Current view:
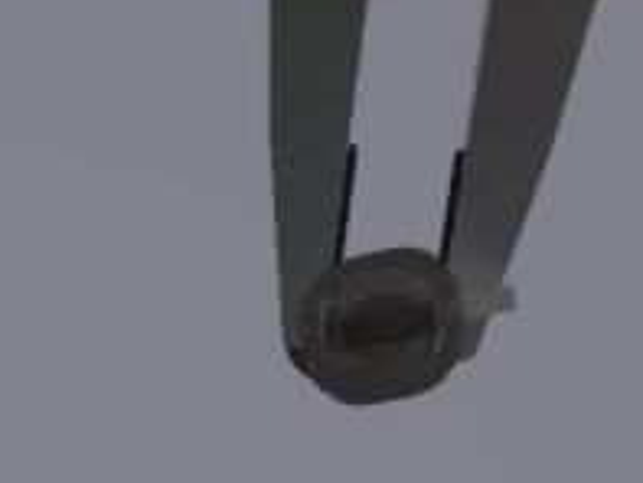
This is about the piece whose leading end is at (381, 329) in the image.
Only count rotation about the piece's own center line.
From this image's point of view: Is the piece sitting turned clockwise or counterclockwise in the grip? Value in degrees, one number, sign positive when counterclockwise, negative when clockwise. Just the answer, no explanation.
+17

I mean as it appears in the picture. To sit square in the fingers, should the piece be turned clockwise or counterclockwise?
Clockwise

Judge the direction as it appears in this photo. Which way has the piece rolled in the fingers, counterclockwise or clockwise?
Counterclockwise

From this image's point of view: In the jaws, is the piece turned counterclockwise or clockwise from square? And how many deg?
17° counterclockwise
